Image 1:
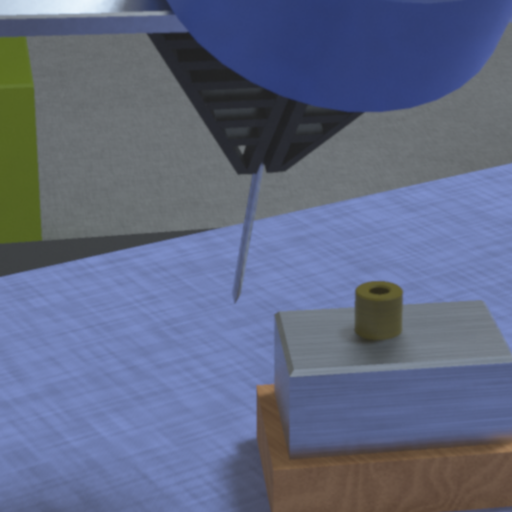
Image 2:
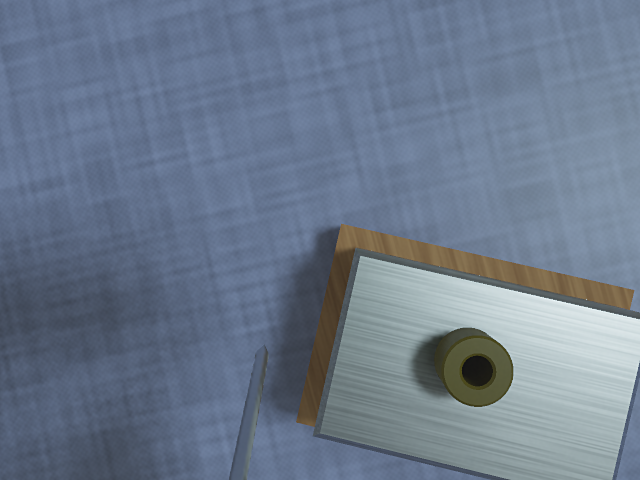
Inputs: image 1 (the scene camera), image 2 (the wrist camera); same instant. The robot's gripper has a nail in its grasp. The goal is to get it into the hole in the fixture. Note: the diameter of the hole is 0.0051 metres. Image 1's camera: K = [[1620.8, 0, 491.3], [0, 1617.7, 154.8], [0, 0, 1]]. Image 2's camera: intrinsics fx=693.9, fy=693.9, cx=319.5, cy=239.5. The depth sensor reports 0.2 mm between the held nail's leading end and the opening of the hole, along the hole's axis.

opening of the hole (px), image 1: x=379, y=289
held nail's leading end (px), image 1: x=234, y=303
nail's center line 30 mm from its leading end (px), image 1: x=251, y=205
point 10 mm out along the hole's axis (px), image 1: x=379, y=251
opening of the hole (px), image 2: x=477, y=371
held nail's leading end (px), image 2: x=263, y=345
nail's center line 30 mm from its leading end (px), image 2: x=241, y=459
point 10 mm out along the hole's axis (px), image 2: x=489, y=384
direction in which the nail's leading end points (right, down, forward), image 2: [0.02, -0.33, 0.94]
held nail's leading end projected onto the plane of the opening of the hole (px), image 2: x=264, y=345
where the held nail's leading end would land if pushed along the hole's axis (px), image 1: x=234, y=304
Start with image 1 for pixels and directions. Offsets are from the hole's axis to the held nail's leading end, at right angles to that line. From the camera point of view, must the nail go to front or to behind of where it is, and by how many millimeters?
To behind, 8.1 mm
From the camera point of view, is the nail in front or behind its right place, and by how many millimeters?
In front, 8.1 mm
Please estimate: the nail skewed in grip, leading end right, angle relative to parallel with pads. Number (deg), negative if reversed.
0
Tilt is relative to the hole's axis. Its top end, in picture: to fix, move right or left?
left
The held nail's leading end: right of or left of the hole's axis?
left
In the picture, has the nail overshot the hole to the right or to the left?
It has overshot to the left.
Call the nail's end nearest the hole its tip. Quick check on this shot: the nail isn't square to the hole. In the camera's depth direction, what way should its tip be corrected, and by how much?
Toward the camera, 18°
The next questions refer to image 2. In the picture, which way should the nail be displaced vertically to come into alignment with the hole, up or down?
Down
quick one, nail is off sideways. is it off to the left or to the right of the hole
to the left
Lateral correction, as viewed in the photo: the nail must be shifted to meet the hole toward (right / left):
Right
